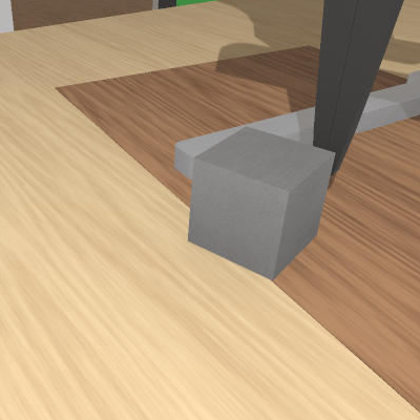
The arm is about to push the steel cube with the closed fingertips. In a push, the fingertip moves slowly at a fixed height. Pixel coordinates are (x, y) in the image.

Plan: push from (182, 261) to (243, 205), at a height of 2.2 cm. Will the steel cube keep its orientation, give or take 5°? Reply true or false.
true
